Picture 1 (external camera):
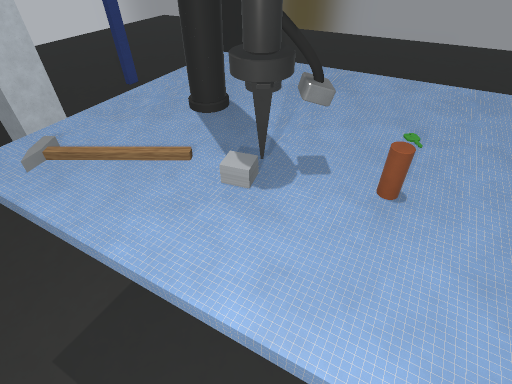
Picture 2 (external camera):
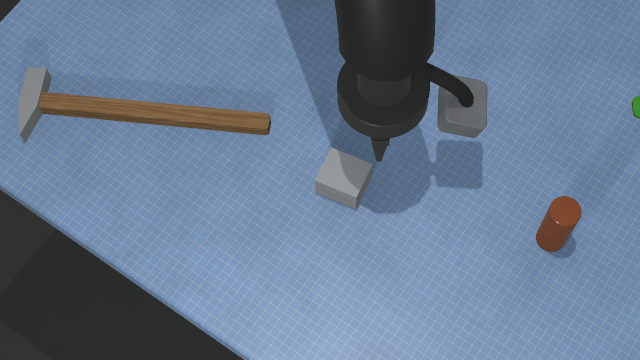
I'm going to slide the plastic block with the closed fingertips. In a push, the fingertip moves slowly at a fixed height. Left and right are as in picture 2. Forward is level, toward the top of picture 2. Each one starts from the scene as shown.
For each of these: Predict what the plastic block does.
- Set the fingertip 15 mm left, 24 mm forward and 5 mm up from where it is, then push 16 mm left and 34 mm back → It slides along with almost no turn.
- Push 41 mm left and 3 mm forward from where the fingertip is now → It slides, and turns counterclockwise by about 15° (seen from above).
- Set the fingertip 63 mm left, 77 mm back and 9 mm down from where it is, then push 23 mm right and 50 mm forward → It slides along with almost no turn.
